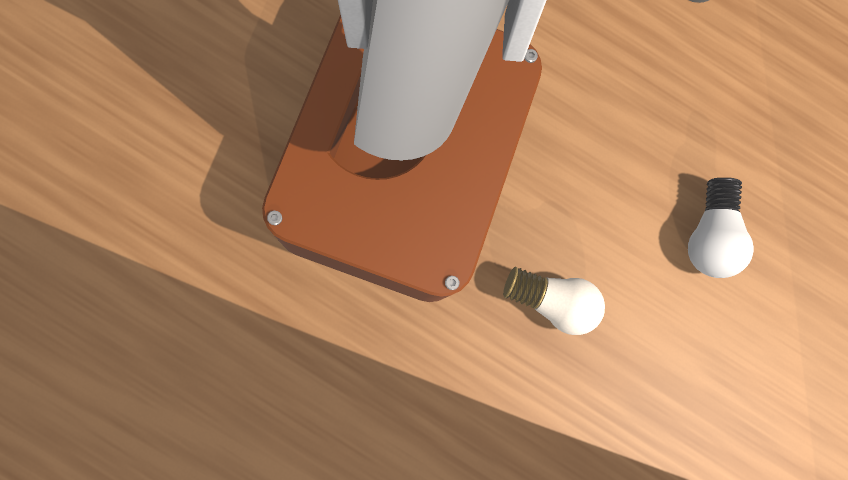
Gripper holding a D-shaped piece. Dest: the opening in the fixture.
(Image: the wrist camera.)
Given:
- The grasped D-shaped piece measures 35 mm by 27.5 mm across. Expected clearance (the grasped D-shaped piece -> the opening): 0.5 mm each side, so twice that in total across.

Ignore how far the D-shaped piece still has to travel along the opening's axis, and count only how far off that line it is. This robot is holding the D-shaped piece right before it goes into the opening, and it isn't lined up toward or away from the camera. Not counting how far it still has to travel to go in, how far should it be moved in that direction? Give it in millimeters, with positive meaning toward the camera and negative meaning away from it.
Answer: -3 mm

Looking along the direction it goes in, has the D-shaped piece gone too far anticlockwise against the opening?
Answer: Yes

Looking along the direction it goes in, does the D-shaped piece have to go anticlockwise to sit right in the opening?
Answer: No

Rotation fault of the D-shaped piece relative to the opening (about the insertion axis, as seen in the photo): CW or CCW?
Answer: CCW

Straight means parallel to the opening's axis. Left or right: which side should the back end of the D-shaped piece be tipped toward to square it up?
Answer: Left

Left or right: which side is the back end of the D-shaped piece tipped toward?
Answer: Right

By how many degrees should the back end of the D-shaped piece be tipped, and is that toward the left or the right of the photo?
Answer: 4.2°, toward the left.

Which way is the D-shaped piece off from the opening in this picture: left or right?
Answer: right

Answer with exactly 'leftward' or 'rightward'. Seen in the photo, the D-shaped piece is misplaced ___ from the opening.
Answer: rightward

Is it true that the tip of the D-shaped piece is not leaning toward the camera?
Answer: No

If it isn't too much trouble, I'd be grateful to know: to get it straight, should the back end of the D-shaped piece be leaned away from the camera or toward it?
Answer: Toward

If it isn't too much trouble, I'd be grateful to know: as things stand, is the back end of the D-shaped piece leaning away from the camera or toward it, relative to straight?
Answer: Away
